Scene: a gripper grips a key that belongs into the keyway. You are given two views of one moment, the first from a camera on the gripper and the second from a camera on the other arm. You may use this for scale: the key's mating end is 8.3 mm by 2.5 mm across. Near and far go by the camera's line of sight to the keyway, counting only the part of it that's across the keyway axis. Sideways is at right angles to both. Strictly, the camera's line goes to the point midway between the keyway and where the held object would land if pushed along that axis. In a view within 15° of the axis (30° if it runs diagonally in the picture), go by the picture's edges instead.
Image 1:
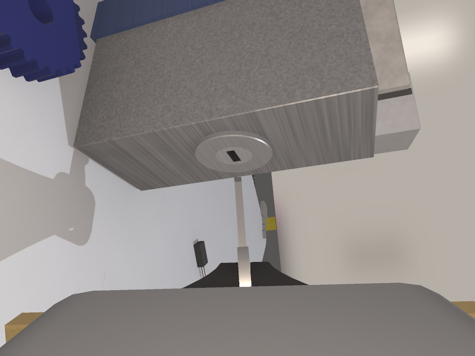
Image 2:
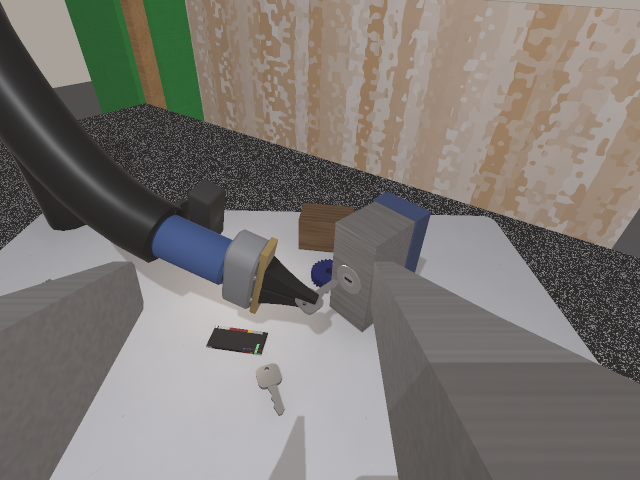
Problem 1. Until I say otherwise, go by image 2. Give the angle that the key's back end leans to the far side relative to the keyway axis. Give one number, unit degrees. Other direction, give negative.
-4

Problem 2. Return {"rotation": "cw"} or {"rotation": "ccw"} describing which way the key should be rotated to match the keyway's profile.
{"rotation": "ccw"}

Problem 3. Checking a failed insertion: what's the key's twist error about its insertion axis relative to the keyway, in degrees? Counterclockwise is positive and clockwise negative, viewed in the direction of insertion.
-17°

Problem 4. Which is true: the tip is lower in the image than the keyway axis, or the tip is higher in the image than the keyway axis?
Higher

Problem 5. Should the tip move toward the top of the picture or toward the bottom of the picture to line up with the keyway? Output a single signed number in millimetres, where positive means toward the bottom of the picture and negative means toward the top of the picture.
4.1
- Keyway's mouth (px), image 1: (233, 156)
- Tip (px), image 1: (237, 178)
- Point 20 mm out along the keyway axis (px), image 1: (233, 204)
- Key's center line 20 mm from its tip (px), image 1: (241, 232)
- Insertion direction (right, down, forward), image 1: [-0.01, -0.91, 0.42]
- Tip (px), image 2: (337, 281)
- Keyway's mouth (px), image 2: (348, 280)
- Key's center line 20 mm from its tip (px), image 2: (322, 292)
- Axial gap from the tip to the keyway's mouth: 11.2 mm
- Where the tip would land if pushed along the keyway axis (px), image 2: (345, 276)
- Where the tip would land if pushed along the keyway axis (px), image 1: (237, 151)

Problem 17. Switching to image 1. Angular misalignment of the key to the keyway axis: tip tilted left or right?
Left

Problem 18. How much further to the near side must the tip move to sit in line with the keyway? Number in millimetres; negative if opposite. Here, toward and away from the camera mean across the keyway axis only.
-3.8

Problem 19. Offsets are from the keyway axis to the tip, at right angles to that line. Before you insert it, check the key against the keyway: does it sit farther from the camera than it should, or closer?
Closer

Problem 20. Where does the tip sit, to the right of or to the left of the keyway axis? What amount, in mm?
1.4 mm right
